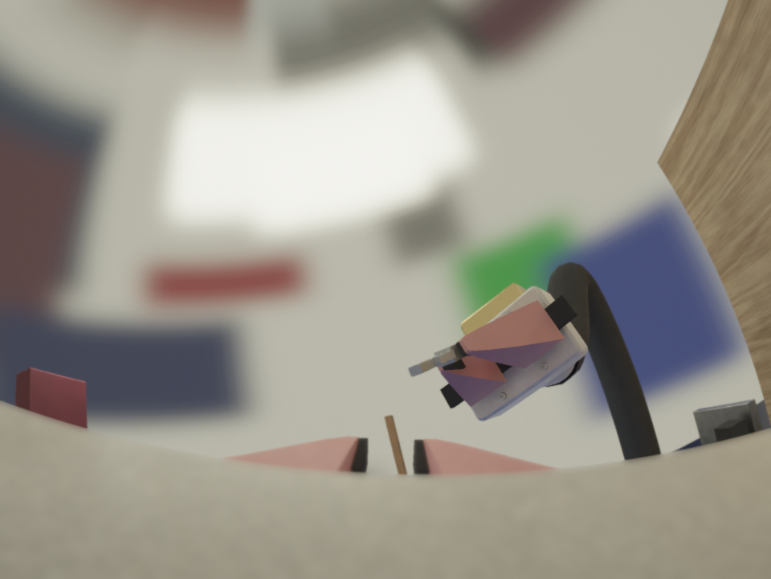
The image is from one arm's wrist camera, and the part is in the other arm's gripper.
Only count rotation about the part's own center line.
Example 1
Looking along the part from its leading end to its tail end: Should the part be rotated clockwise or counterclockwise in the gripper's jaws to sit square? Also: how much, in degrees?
Counterclockwise, 15°
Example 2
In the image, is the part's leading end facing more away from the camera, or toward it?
Toward
